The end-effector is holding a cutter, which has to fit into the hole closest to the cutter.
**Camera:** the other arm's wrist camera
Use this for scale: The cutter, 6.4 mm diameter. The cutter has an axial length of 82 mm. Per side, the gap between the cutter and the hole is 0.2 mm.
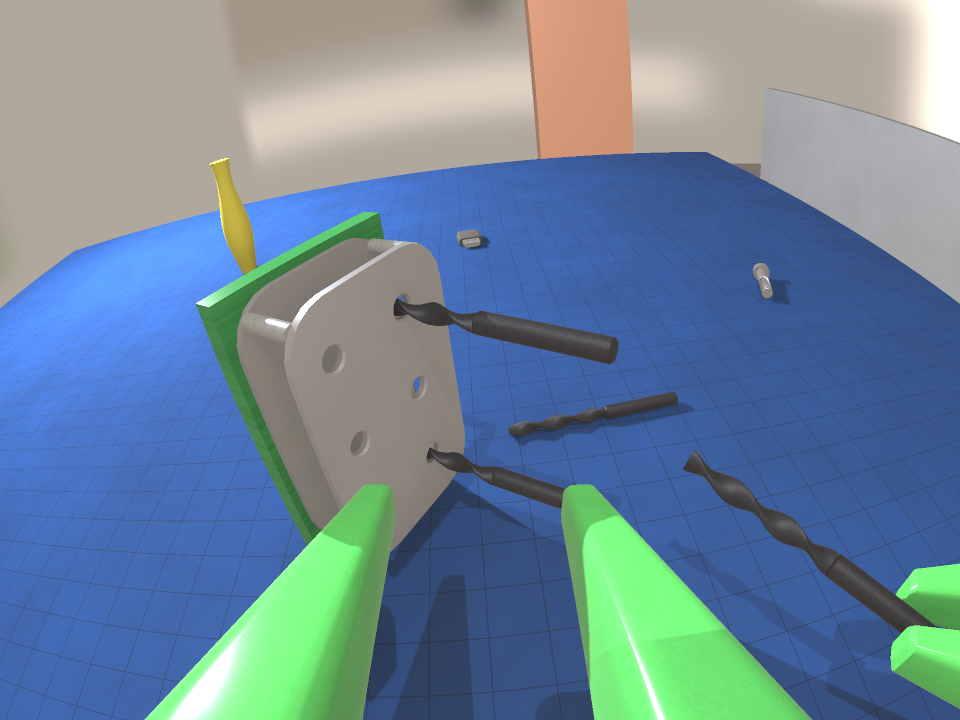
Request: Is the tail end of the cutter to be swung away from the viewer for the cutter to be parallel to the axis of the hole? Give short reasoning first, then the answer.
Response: If it were straight, the cutter would be seen about 87° from end-on
It's seen about 82° from end-on
Its tail end leans 87 - 82 = 5° toward the viewer, so its leading end points away from the viewer
Final answer: Yes

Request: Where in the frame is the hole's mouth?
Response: [419, 388]

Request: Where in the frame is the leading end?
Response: [689, 459]

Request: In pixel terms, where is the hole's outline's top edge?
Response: [422, 377]

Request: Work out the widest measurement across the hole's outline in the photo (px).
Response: 22 px

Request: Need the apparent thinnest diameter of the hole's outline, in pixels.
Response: 12 px

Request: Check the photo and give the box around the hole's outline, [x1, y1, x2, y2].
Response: [412, 377, 425, 398]

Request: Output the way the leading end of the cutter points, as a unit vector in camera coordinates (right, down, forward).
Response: [-0.66, -0.50, 0.55]

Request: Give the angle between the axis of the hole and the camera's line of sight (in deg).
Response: 56 degrees

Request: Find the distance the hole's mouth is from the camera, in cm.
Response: 16.2 cm

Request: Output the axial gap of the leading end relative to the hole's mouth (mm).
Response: 83.1 mm
